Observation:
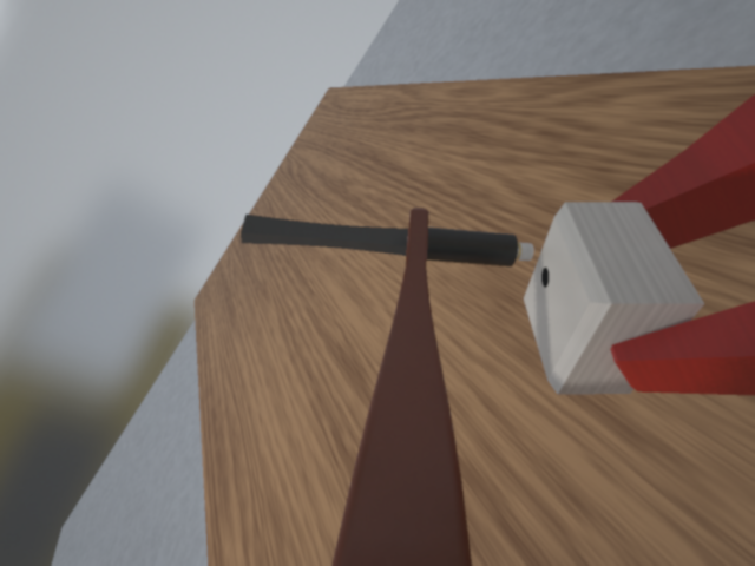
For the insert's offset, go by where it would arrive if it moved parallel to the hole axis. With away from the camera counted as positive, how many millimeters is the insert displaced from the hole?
4.7 mm
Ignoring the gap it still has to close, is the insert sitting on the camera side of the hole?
No
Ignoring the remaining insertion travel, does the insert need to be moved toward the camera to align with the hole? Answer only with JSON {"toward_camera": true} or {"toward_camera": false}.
{"toward_camera": true}
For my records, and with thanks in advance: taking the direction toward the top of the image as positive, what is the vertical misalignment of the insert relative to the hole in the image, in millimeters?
+6.1 mm
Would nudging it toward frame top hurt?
Yes
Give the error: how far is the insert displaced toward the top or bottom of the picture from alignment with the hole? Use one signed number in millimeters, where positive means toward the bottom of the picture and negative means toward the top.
-6.1 mm
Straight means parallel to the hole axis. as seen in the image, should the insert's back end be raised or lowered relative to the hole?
it should be lowered.
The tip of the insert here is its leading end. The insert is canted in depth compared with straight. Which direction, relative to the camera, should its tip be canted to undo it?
Toward the camera
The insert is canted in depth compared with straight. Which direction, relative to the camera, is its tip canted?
Away from the camera
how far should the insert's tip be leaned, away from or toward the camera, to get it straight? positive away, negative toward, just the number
-5°
